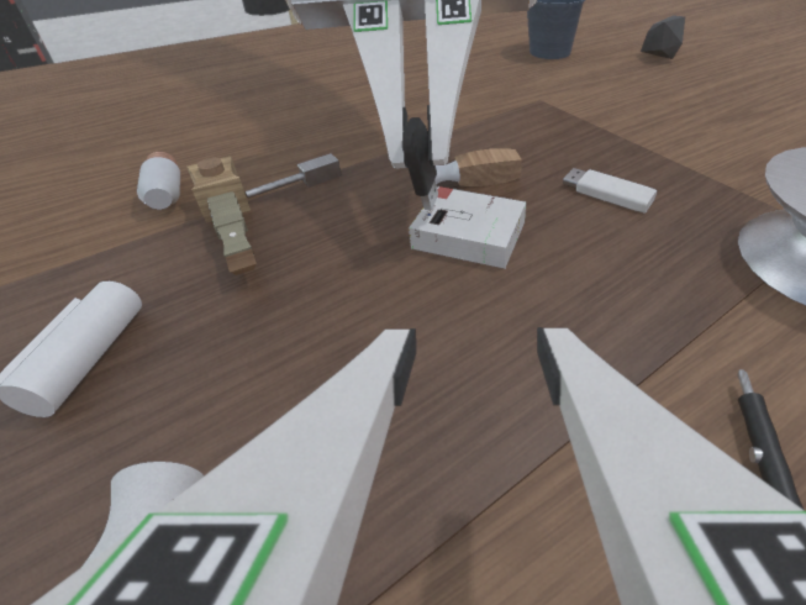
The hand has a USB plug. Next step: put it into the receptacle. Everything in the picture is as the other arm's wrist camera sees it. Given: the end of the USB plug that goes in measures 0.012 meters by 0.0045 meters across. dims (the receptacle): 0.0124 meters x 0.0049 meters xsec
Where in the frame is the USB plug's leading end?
(431, 202)
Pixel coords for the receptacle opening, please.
(438, 216)
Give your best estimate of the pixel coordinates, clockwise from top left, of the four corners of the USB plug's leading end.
(430, 193), (438, 194), (432, 210), (423, 209)
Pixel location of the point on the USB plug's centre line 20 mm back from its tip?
(423, 171)
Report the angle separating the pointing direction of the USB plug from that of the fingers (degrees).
64
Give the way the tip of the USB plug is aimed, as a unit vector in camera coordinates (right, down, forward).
[0.13, 0.68, 0.72]
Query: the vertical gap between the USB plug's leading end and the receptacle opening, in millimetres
8.3
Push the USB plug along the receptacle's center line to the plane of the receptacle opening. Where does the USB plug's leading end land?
(432, 215)
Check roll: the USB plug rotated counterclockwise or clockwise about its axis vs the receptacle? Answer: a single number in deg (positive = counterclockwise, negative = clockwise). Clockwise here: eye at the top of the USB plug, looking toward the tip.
+5
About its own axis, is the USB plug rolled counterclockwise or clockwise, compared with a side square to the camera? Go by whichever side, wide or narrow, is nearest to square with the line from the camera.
clockwise
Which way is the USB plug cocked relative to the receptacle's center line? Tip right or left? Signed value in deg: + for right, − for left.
+8
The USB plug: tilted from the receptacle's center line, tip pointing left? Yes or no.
no
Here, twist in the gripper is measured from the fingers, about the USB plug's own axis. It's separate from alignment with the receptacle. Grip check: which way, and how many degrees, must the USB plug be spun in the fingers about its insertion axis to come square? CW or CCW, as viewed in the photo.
CCW 15°
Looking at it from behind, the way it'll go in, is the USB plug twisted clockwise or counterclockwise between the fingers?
clockwise
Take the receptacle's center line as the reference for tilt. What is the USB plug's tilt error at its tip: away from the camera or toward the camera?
The tip is off by 7° away from the camera.
